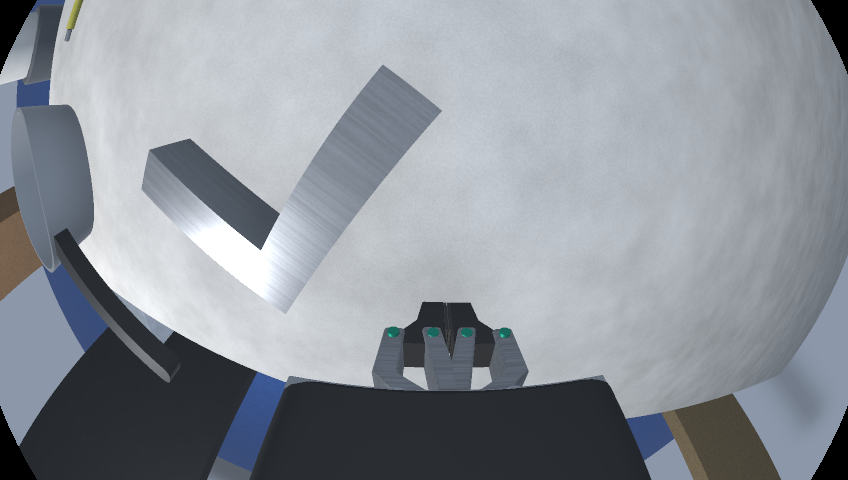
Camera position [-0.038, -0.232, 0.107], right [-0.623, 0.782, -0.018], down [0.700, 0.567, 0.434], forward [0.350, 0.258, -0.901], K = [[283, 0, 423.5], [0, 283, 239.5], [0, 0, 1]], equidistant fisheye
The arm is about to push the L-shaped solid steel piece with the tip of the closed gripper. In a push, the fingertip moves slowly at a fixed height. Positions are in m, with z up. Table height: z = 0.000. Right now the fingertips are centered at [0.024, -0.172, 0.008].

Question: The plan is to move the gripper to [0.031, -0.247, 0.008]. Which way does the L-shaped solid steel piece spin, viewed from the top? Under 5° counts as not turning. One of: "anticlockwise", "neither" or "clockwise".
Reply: clockwise
